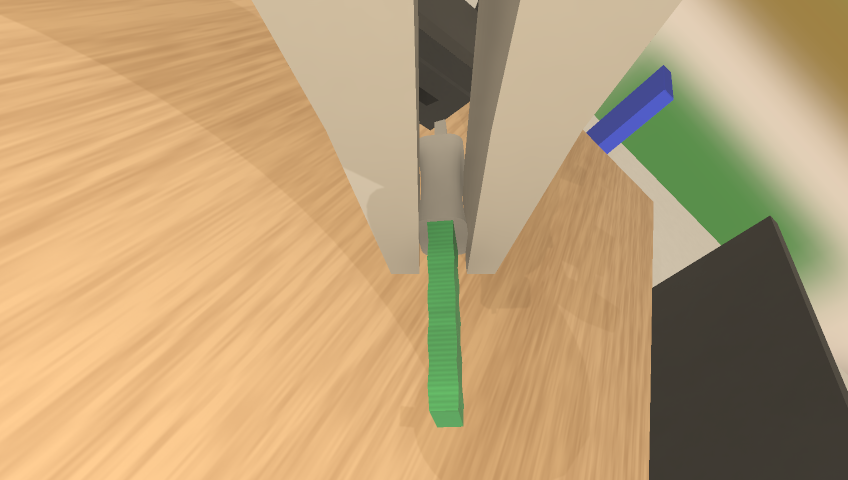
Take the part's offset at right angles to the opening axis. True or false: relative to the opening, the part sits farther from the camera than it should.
True
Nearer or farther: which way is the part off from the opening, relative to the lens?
Farther
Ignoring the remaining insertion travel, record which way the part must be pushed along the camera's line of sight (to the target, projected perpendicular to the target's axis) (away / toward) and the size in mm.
Toward, 1 mm
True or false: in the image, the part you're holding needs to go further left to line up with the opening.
True
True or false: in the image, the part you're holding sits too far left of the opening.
False
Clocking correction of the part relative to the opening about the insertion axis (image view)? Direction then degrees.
CCW 40 deg
